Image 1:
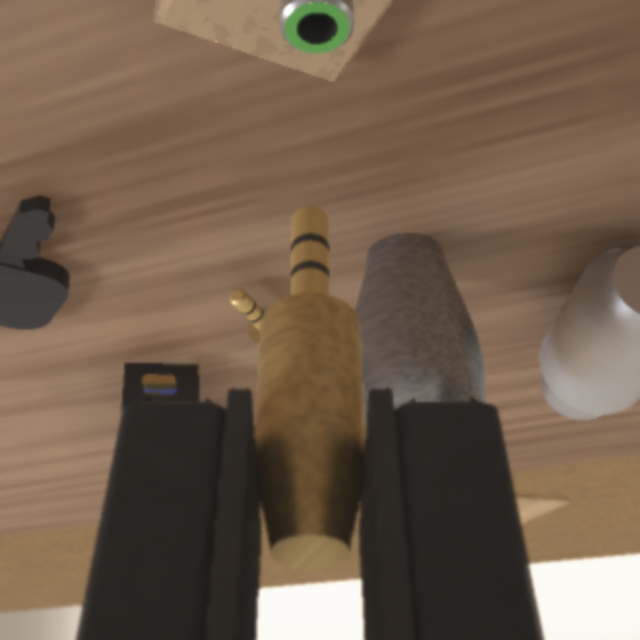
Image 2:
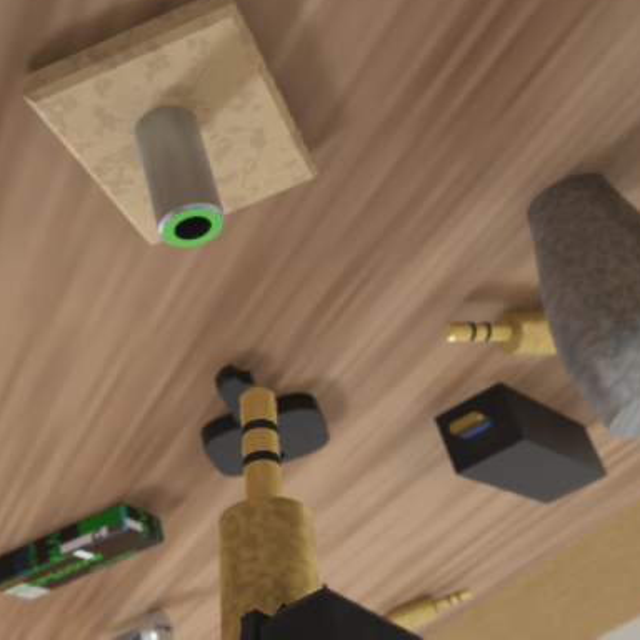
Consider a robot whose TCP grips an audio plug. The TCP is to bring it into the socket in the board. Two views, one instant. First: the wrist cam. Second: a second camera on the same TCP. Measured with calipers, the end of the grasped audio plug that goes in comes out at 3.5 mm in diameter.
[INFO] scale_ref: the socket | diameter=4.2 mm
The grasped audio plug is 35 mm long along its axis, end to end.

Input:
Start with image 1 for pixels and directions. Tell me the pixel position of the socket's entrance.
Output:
(317, 28)

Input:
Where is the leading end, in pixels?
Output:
(310, 216)

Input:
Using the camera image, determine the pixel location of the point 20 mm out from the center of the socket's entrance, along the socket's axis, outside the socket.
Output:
(323, 195)

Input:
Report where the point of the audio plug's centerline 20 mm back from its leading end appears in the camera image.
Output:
(310, 383)

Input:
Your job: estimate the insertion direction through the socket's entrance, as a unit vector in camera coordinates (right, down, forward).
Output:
[-0.02, -0.92, 0.39]

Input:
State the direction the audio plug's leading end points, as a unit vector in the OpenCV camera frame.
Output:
[0.00, -0.80, 0.60]

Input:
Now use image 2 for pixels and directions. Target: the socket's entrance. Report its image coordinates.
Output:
(192, 228)

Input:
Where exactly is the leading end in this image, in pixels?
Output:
(257, 394)

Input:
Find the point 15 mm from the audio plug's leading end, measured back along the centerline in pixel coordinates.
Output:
(266, 530)

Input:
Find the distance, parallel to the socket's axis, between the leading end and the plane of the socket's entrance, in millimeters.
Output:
19 mm

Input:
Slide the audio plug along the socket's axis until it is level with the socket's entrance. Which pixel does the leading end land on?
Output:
(216, 245)

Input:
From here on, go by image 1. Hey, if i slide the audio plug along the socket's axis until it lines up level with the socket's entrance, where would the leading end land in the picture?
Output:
(305, 62)

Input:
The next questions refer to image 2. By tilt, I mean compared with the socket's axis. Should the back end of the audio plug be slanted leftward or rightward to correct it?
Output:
It should be slanted rightward.

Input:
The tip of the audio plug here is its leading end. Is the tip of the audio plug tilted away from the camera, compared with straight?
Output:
Yes

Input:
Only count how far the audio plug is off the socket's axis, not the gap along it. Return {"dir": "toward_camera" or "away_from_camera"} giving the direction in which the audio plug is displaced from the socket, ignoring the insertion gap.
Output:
{"dir": "away_from_camera"}

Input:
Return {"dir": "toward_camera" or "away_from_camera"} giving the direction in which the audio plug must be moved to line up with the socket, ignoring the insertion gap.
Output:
{"dir": "toward_camera"}
